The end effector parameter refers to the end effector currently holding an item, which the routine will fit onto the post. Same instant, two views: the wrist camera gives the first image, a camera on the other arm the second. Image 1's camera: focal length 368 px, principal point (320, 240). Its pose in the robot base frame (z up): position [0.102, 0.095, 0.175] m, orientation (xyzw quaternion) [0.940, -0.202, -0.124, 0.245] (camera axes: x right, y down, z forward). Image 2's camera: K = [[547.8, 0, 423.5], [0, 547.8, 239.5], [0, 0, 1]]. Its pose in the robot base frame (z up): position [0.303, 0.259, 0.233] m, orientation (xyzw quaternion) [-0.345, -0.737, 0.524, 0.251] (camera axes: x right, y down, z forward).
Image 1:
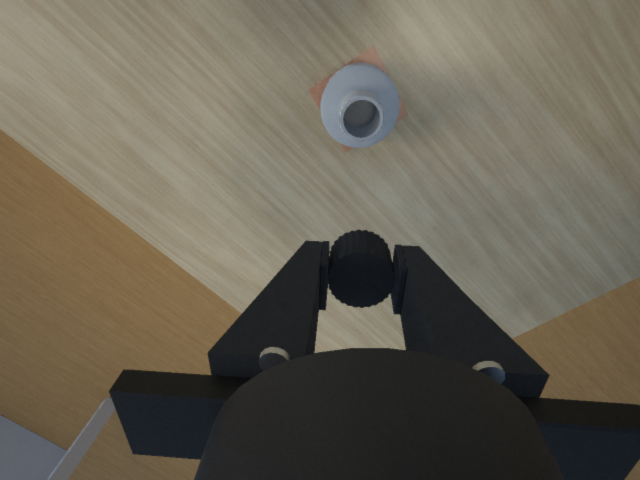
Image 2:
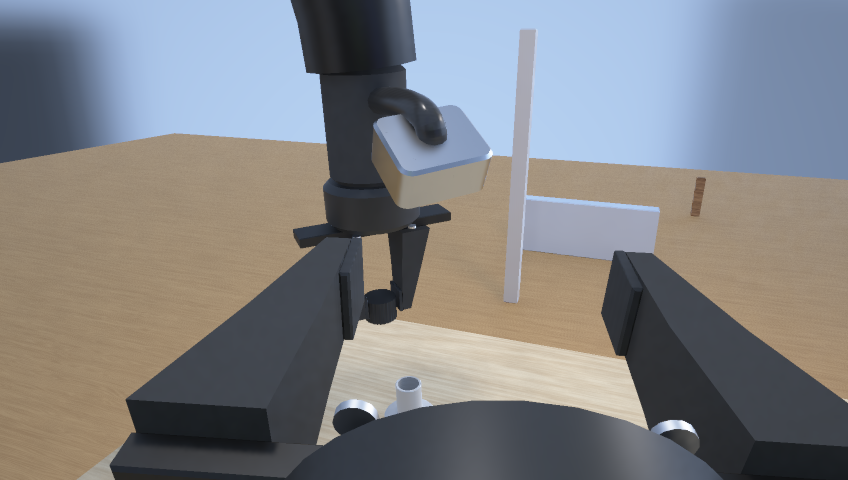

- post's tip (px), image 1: (361, 119)
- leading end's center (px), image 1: (359, 256)
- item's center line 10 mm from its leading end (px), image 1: (360, 272)
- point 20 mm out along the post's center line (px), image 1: (363, 131)
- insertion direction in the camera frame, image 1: [0.07, -0.48, 0.88]
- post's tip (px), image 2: (408, 383)
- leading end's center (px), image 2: (381, 316)
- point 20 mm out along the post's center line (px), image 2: (406, 356)
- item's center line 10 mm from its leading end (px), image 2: (380, 302)
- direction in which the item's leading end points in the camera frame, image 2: [0.03, 0.92, 0.39]
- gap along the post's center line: 0.026 m
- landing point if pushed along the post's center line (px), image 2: (383, 349)
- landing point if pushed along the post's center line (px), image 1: (357, 223)
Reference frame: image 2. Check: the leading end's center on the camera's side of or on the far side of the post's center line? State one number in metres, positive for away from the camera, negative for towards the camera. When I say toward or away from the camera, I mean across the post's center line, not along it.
+0.039
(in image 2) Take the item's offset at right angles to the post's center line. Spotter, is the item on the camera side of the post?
No
